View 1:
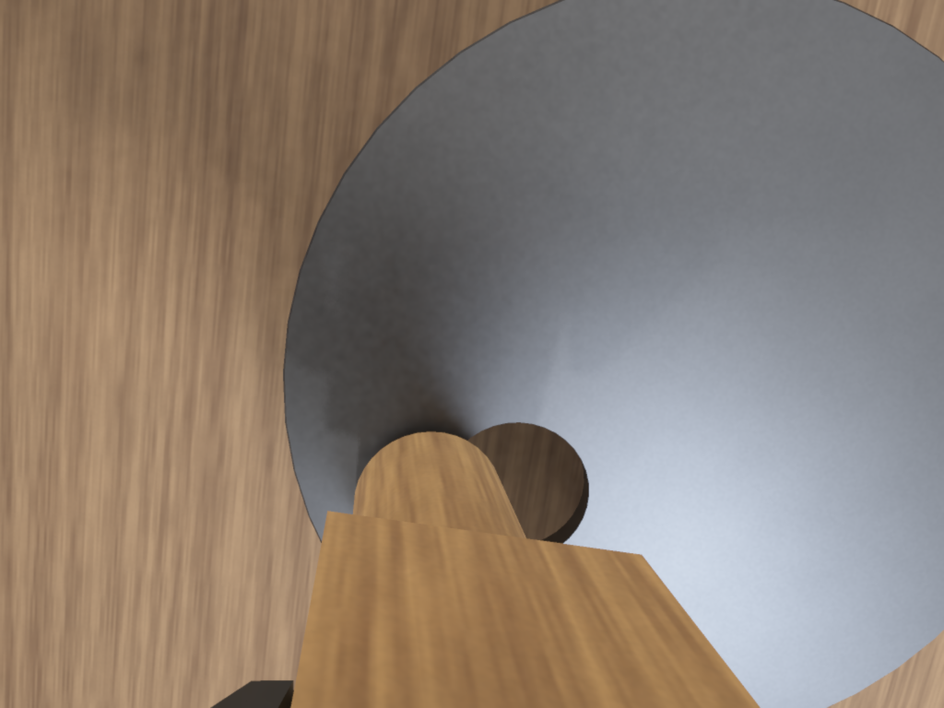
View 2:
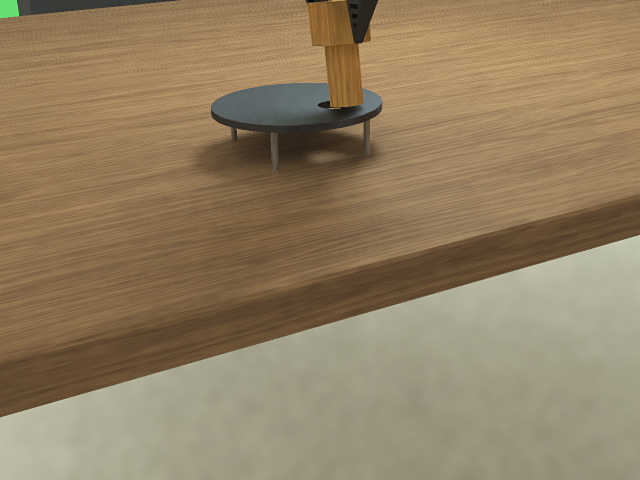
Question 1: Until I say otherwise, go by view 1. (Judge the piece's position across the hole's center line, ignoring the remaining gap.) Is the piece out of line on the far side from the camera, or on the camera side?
On the far side from the camera, 1 mm.
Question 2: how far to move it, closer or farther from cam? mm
closer, 1 mm
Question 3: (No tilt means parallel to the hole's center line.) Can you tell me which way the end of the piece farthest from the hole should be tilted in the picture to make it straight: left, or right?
Left
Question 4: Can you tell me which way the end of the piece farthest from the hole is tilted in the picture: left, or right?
Right
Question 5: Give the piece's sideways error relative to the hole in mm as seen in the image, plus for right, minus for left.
-15 mm
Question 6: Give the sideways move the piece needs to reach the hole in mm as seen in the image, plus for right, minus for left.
+15 mm
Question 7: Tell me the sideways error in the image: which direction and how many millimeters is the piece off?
Left, 15 mm
